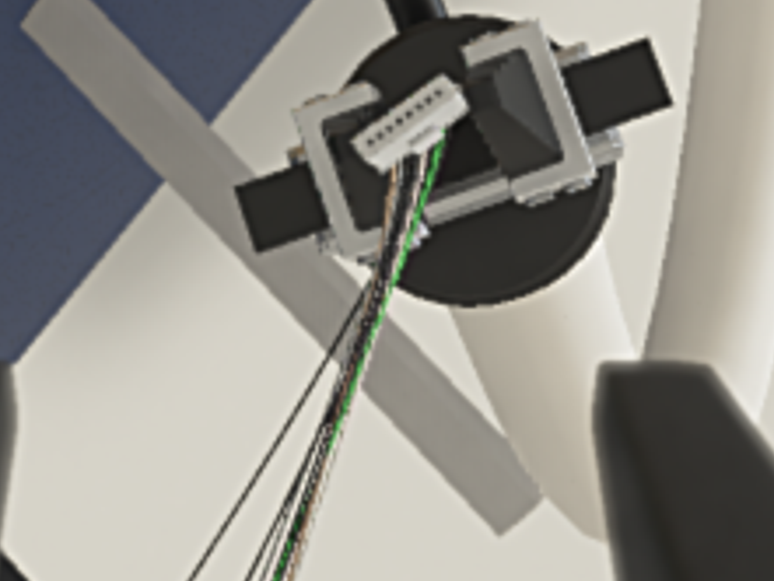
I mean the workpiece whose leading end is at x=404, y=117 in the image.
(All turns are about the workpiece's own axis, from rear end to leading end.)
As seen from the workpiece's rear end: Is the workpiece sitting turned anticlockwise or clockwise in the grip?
Clockwise
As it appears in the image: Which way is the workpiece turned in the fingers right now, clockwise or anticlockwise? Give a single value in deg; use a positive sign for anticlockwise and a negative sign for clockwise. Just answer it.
16.3
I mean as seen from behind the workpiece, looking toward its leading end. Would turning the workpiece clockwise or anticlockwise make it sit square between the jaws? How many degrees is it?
16.3° anticlockwise
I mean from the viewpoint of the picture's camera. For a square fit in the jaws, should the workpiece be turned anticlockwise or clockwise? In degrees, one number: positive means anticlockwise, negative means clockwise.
-16.3
